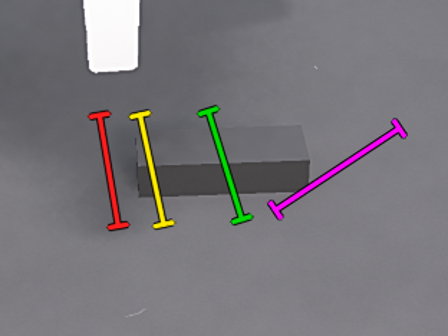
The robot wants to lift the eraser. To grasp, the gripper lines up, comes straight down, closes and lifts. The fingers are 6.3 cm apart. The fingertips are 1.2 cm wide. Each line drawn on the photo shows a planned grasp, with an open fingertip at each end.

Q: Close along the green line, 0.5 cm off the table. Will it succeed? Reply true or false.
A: true
